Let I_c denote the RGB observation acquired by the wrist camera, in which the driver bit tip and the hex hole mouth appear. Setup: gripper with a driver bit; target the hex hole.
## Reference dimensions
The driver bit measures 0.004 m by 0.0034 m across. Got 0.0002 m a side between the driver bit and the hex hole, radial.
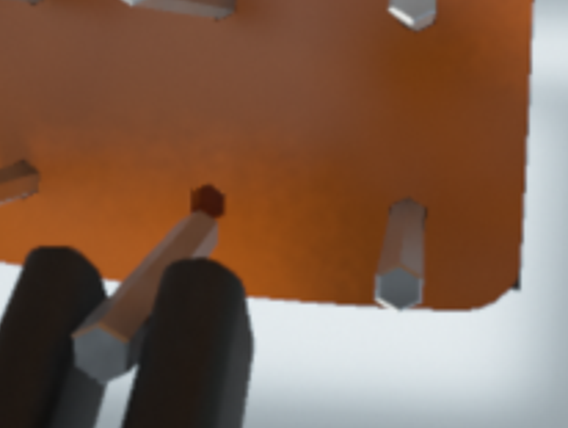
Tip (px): [199, 230]
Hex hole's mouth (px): [207, 202]
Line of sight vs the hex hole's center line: 16°
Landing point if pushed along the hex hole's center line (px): [231, 205]

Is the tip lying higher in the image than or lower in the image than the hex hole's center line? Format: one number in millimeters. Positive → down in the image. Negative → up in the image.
0

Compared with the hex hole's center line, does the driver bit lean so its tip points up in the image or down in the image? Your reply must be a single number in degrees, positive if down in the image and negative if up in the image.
-1

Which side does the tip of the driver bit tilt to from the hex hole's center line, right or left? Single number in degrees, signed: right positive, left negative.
-4

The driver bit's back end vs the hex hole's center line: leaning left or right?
Right

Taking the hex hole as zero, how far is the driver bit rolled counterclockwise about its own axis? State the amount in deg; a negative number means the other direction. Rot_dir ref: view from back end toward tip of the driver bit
3
